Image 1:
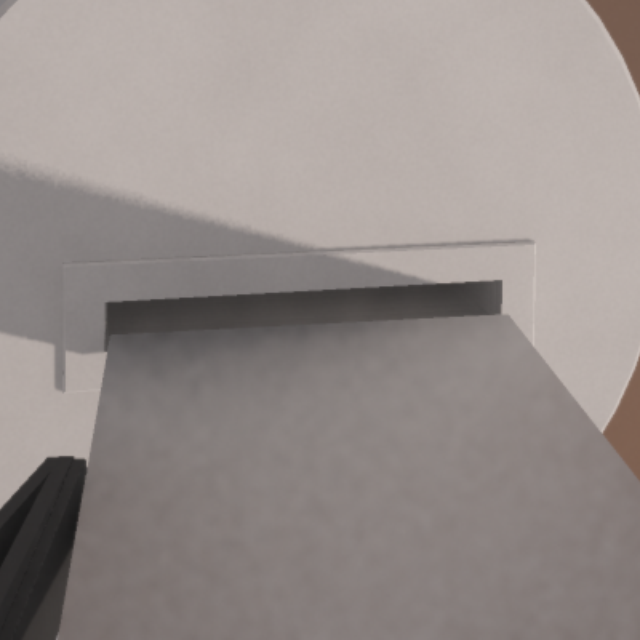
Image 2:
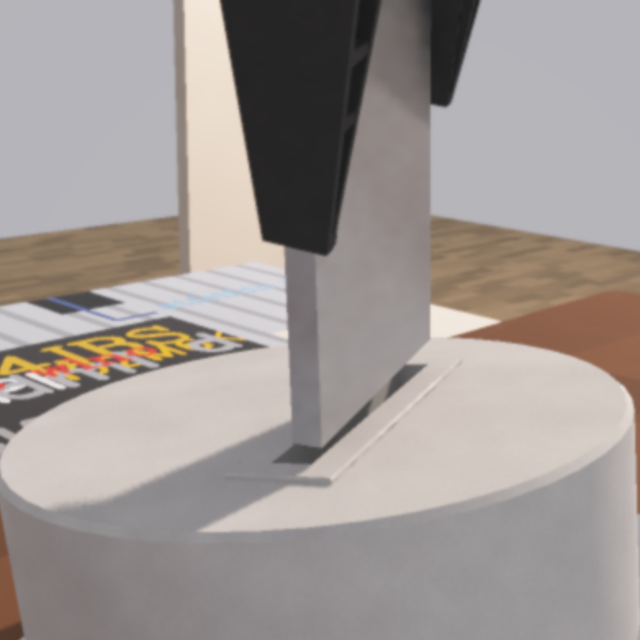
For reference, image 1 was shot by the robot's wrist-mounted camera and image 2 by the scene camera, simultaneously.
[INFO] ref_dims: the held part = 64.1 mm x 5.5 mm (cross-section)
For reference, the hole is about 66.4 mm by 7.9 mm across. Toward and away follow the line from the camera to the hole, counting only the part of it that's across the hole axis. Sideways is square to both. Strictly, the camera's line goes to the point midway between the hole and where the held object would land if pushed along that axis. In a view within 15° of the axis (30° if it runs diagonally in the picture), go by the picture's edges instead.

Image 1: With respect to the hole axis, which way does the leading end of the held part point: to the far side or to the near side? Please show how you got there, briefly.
If it were straight, the held part would be seen about 22° from end-on
It's seen about 26° from end-on
Its back end leans 26 - 22 = 4° to the far side, so its leading end points to the near side
Final answer: near side
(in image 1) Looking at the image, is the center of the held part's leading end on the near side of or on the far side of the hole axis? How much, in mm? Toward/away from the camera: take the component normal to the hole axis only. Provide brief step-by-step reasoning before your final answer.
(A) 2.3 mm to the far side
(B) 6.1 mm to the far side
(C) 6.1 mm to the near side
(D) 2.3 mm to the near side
Image 1: leading end at [316, 340], hole at [312, 314]
Image 2: leading end at [369, 386], hole at [359, 407]
Let g be the gap along the axis, d the offset away from image 1's camera, and s the offset to the right in image 1
s ≈ -1.5 mm
In image 1 it looks 3.7 mm out along the axis: 0.35 g + 0.94 d + 0.01 s = 3.7
In image 2 it looks 4.0 mm out along the axis: 0.96 g + 0.03 d + 0.28 s = 4.0
Solving: g = 4.5 mm, d = 2.3 mm
Final answer: A
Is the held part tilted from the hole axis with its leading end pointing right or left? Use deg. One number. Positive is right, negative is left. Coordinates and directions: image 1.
5
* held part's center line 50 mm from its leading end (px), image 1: [373, 532]
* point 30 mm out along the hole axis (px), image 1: [351, 382]
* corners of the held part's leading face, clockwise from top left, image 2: [292, 444], [406, 338], [430, 340], [321, 448]
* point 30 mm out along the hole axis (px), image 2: [345, 260]
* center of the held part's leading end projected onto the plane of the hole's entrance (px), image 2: [371, 408]
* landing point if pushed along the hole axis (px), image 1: [311, 330]
